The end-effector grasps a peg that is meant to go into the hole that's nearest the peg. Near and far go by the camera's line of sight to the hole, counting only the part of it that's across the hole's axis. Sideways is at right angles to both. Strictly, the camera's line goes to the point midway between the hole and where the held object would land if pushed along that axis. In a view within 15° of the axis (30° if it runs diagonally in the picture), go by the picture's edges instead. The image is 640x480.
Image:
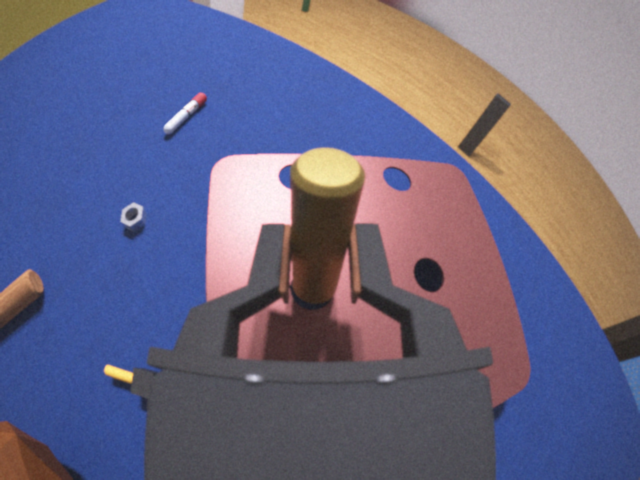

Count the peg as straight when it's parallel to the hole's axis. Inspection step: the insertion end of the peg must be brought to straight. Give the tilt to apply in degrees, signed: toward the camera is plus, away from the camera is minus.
-6°
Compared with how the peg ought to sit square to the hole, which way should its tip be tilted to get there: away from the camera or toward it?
Away from the camera
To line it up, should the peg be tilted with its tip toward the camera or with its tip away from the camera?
Tilt it 6° with its tip away from the camera.
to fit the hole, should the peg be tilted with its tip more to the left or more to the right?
left
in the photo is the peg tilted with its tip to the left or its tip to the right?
right
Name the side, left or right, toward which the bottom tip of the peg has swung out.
right
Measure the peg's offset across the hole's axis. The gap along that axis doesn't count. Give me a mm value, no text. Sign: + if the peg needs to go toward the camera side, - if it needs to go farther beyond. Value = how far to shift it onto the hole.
1
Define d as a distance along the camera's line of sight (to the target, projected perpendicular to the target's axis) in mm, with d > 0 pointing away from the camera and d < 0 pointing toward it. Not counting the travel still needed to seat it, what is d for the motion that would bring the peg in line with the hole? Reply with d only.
-1
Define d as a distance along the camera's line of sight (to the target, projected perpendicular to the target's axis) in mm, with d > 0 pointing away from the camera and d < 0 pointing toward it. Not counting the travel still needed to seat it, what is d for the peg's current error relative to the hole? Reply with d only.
1
